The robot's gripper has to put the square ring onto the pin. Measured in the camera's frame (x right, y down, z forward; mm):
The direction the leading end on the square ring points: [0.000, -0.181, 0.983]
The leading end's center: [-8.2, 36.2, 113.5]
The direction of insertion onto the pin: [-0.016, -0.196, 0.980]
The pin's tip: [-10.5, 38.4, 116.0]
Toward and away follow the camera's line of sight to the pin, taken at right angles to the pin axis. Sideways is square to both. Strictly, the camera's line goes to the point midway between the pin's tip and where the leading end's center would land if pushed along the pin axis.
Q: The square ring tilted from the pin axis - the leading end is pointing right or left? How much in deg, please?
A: Right, 1 deg
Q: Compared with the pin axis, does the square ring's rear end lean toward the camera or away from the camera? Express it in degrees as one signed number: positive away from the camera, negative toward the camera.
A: -1
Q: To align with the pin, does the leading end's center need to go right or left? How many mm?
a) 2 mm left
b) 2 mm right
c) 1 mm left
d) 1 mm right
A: a
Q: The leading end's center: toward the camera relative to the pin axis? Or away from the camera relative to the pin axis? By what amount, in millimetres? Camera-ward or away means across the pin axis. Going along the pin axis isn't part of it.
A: Toward, 3 mm
